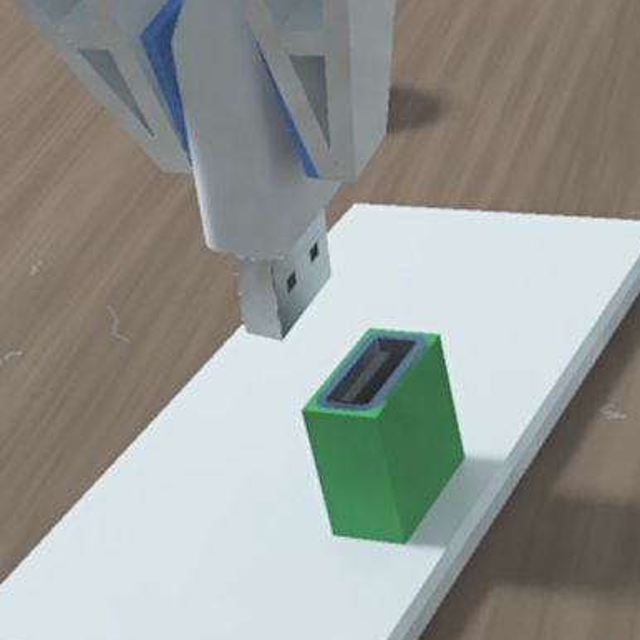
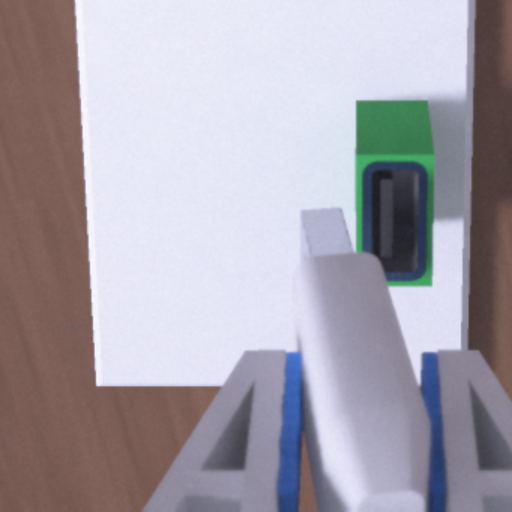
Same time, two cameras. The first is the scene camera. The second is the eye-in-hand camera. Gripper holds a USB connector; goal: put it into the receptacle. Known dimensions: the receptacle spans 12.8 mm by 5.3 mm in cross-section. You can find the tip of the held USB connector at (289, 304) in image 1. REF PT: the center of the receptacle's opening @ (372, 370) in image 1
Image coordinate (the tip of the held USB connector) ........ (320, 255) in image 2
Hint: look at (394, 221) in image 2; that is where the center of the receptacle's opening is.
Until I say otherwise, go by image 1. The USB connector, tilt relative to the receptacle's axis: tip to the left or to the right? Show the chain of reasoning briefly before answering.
Tip at (289, 304)
30 mm back along its center line: (254, 64)
If it were straight, that would be at (225, 46)
The difference has a component of 24.8 px to the right
At about 10.34 px/mm, that's 24.8 / 10.34 = 2.4 mm
Its rear end leans asin(2.4 / 30) = 5° that way, so its tip points to the left
Answer: Left

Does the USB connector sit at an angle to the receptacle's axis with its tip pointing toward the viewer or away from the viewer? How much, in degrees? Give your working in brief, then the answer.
If it were straight, the USB connector would be seen about 61° from end-on
It's seen about 52° from end-on
Its rear end leans 61 - 52 = 9° toward the viewer, so its tip points away from the viewer
Answer: 9° away

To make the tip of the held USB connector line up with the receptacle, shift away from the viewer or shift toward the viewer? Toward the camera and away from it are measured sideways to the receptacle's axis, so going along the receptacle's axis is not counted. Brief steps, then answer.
Image 1: tip at (289, 304), receptacle at (372, 370)
Image 2: tip at (320, 255), receptacle at (394, 221)
Let g be the gap along the axis, d the offset away from image 1's camera, and s the offset to the right in image 1
s ≈ -6.9 mm
In image 1 it looks 8.8 mm out along the axis: 0.86 g + 0.52 d + 0.01 s = 8.8
In image 2 it looks 3.2 mm out along the axis: 0.44 g - 0.77 d - 0.46 s = 3.2
Solving: g = 7.7 mm, d = 4.4 mm
Answer: Toward

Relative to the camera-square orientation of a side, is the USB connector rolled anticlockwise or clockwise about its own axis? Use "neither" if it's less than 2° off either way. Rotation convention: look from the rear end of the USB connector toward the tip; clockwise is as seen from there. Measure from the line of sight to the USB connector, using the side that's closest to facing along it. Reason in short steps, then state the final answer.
Across its tip, its midline runs from (270, 300) to (308, 309)
Square to the camera, that would run from (268, 307) to (310, 301)
So it's rolled about 32° clockwise
Answer: Clockwise
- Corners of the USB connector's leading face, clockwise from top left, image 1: (296, 268), (333, 276), (283, 343), (244, 334)
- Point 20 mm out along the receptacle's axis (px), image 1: (334, 207)
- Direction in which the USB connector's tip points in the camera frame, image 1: [0.01, 0.78, 0.62]
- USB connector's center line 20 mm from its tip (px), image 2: (348, 371)
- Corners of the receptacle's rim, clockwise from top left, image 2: (371, 170), (418, 170), (417, 272), (371, 272)
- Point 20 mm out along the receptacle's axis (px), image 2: (399, 312)
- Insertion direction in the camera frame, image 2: [0.00, -0.25, 0.97]
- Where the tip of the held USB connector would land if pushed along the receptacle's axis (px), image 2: (322, 223)
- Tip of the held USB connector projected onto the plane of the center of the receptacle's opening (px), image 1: (304, 365)

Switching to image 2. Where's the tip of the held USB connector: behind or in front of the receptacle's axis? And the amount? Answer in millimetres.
0.2 mm behind

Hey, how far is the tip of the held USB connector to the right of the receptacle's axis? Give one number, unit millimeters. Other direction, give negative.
-8.2

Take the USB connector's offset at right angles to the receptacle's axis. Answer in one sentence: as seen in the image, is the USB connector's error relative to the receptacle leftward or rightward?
Its error is leftward.
